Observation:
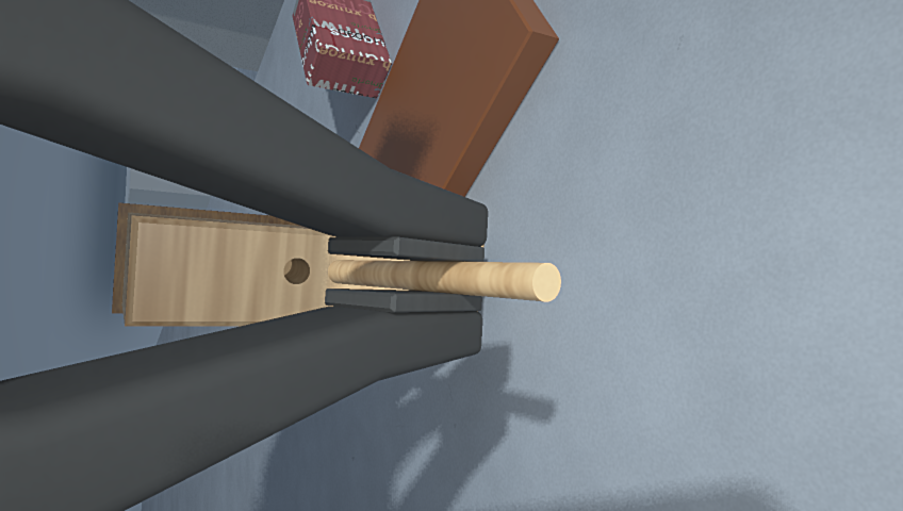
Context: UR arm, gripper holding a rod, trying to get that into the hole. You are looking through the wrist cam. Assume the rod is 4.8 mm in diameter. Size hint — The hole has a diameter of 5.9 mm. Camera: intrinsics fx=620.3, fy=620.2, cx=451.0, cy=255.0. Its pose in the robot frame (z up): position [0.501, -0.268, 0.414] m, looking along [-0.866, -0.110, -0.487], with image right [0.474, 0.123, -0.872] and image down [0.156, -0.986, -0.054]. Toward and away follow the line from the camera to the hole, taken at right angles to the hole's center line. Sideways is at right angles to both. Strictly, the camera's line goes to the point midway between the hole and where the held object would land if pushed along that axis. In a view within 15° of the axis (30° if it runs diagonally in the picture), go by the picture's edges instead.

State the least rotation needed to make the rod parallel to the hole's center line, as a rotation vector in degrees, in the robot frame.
[0, -6, -5]
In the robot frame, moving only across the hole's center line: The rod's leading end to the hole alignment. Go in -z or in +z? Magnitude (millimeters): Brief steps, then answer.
Move down in the image ≈ 2.9 mm, along [0.07, -0.95, 0.29]
Move away from the camera ≈ -3.3 mm, along [0.02, -0.29, -0.96]
z: 2.9 × 0.29 + -3.3 × -0.96 = 4.0 mm
Answer: 4.0 mm +z
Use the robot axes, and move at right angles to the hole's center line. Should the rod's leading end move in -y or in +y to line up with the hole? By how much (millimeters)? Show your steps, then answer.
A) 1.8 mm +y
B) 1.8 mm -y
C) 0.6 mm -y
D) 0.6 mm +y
Move down in the image ≈ 2.9 mm, along [0.07, -0.95, 0.29]
Move away from the camera ≈ -3.3 mm, along [0.02, -0.29, -0.96]
y: 2.9 × -0.95 + -3.3 × -0.29 = -1.8 mm
Answer: B
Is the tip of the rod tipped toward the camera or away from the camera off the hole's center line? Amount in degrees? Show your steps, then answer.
Tip at (338, 271)
50 mm back along its center line: (497, 279)
If it were straight, that would be at (463, 312)
The difference has a component of 23.2 px away from the camera
At about 6.37 px/mm, that's 23.2 / 6.37 = 3.6 mm
Its back end leans asin(3.6 / 50) = 4° that way, so its tip points toward the camera
Answer: 4 degrees toward
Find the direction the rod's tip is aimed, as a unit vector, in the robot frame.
[-0.98, -0.16, 0.10]
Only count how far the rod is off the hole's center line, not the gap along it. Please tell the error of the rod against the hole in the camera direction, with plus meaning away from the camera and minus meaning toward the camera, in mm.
+3.3 mm
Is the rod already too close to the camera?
No
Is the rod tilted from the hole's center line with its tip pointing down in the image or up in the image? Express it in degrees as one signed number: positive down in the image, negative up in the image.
7
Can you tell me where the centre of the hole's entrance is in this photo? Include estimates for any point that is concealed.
(296, 271)
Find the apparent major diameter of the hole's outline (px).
27
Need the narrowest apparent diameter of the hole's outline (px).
26
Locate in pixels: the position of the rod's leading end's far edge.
(349, 275)
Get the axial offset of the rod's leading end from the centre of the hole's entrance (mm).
16.4
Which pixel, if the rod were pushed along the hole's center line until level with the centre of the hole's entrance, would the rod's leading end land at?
(315, 263)
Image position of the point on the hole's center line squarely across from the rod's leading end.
(318, 280)
